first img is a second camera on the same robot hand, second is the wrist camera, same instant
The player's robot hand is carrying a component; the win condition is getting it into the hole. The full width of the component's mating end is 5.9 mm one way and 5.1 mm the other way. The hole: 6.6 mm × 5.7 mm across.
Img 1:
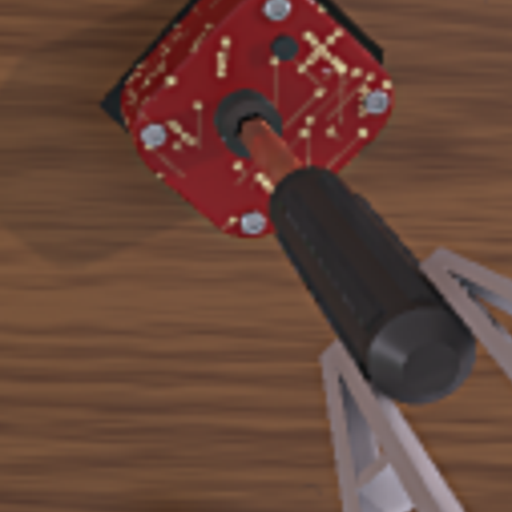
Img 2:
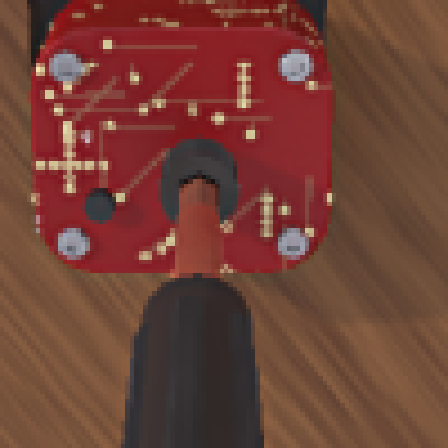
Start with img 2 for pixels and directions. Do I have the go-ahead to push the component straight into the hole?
Yes. It's lined up and straight, so slide it straight in.
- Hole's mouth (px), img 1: [252, 129]
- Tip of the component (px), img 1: [254, 131]
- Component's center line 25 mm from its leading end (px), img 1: [286, 174]
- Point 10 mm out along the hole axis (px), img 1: [264, 145]
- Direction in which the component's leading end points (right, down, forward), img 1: [0.00, -0.36, 0.93]
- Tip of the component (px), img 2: [198, 196]
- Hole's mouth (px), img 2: [198, 194]
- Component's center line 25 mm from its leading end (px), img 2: [197, 270]
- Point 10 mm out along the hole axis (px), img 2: [198, 221]
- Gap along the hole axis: 1.3 mm
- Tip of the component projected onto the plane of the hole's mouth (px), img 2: [198, 193]
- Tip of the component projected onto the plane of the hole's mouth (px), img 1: [253, 130]
